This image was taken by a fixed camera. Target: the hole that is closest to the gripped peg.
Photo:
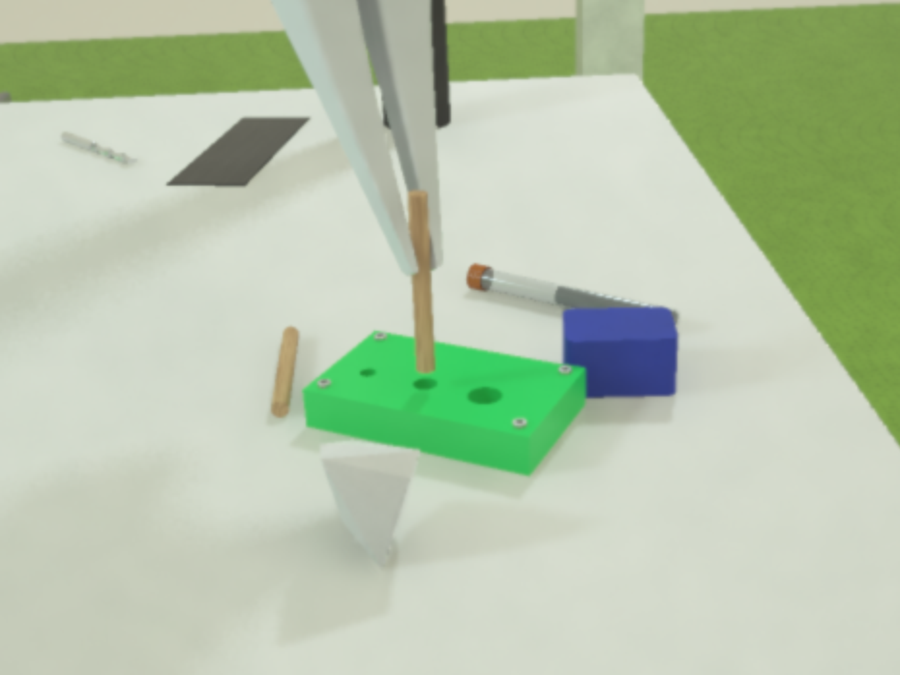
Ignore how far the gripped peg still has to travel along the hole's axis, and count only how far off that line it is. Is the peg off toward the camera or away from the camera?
toward the camera
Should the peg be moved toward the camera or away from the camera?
away from the camera
